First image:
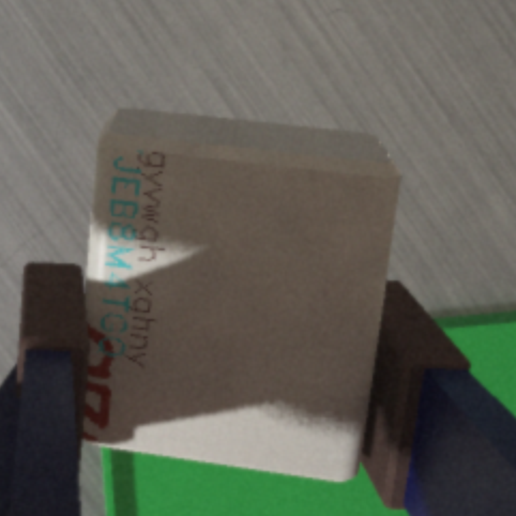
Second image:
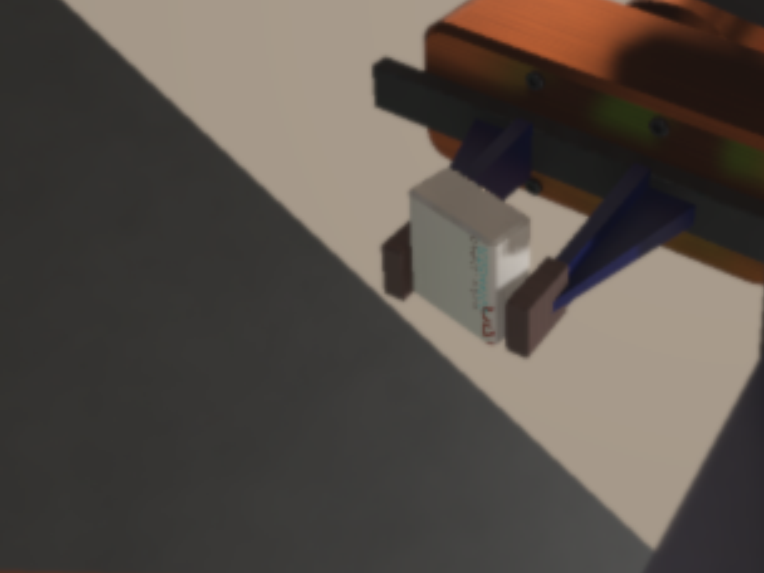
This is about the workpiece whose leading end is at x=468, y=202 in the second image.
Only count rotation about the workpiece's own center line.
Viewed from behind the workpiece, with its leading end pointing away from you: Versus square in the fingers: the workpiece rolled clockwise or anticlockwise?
Anticlockwise
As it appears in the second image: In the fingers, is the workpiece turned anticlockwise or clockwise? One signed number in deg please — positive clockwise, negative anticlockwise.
+10
